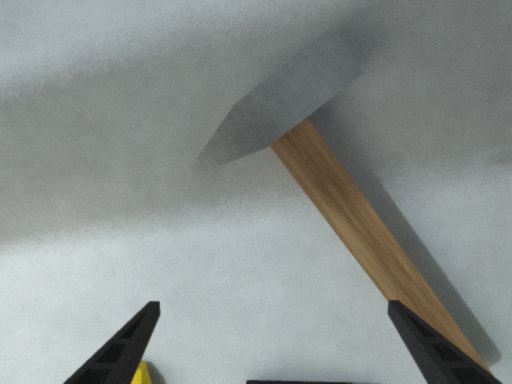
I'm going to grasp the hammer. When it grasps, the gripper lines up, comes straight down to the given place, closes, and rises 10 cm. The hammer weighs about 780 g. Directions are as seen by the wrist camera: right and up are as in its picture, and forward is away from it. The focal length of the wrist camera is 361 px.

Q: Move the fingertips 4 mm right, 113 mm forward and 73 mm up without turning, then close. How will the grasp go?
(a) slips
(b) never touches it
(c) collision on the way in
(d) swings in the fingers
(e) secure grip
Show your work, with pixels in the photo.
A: Open fingertips: (213, 136) and (329, 136)
Their height above the table: 8 mm
Way in: a finger hits the hammer at (208, 143).
Answer: c

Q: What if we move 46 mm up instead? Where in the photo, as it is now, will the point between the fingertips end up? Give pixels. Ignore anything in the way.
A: (273, 166)

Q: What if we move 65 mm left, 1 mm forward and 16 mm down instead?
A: (76, 354)

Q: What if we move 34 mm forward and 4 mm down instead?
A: (269, 291)

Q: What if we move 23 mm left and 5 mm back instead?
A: (199, 312)

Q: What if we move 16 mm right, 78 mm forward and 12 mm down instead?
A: (295, 283)

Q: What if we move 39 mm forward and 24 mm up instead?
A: (269, 223)

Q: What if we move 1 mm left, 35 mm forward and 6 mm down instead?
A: (268, 295)
